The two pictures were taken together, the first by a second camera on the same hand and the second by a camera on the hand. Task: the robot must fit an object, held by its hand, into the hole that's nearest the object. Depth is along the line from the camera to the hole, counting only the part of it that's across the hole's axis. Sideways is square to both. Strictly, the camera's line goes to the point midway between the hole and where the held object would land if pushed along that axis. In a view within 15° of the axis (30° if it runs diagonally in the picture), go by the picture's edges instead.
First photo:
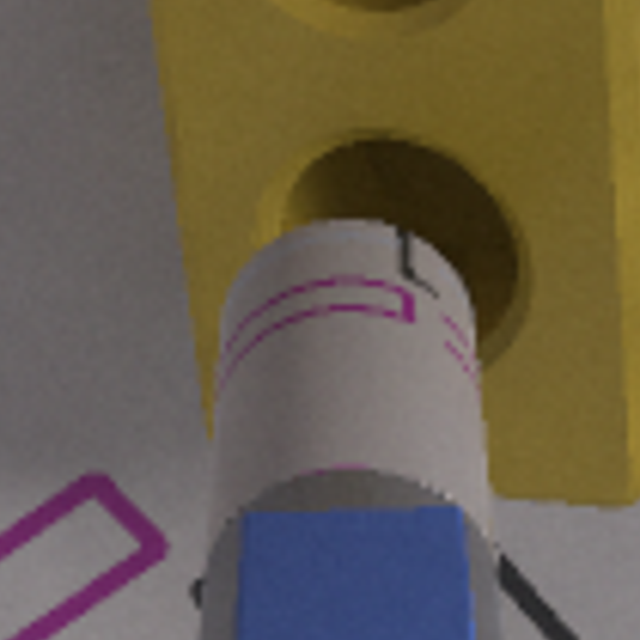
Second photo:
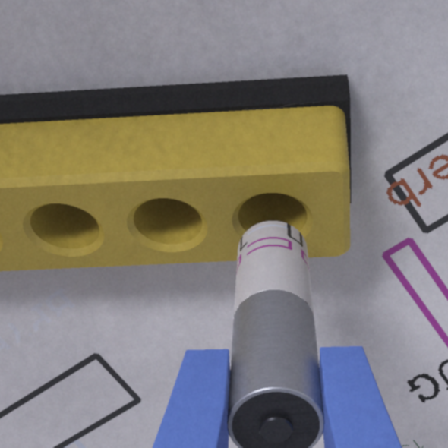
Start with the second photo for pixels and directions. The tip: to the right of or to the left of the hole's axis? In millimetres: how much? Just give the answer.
0 mm
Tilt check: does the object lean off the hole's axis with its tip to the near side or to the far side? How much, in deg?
19° to the far side
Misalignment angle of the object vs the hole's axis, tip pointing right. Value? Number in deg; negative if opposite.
-1
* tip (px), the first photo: (347, 328)
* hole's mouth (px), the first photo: (391, 261)
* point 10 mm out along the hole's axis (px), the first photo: (348, 322)
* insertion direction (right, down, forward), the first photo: [0.31, -0.43, 0.85]
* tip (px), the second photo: (272, 250)
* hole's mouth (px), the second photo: (272, 221)
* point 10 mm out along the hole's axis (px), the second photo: (272, 249)
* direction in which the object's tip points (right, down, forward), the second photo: [-0.02, -0.47, 0.88]
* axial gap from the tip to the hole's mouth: 11 mm
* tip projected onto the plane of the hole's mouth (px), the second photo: (273, 221)
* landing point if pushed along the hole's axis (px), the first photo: (392, 263)
